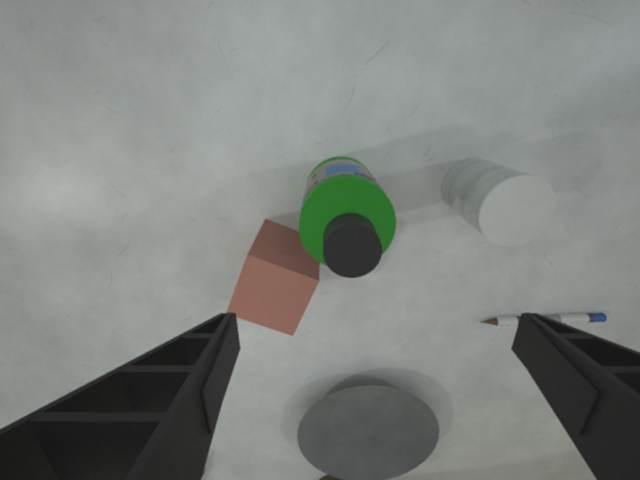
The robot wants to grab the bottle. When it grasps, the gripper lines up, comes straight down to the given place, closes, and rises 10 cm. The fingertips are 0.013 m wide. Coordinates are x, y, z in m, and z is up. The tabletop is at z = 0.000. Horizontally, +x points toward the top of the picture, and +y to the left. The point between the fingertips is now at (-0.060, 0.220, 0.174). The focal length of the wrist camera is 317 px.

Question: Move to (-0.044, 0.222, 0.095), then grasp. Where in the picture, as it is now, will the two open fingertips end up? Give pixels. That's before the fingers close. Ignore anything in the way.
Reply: (270, 200) and (431, 199)

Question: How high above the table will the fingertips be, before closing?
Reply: 0.095 m

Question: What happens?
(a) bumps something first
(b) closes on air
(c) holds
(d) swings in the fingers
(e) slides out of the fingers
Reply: e

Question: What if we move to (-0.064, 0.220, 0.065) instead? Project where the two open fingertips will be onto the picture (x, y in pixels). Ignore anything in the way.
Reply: (282, 219) and (413, 219)

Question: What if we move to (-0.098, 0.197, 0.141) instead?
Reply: (319, 353) and (505, 353)

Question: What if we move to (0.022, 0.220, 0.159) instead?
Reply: (218, 3) and (565, 1)

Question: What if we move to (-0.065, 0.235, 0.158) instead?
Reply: (209, 312) and (443, 312)

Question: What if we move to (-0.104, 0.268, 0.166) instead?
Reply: (125, 414) and (344, 415)

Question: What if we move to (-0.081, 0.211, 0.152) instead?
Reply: (282, 337) and (496, 337)

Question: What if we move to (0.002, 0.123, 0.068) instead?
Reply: (464, 100) and (620, 100)
